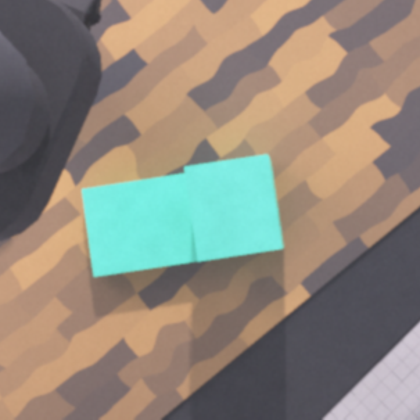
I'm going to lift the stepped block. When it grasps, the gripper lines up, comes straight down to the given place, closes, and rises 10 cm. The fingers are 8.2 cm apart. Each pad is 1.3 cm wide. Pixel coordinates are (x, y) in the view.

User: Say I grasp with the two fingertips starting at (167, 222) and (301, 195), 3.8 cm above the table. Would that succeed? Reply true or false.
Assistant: true
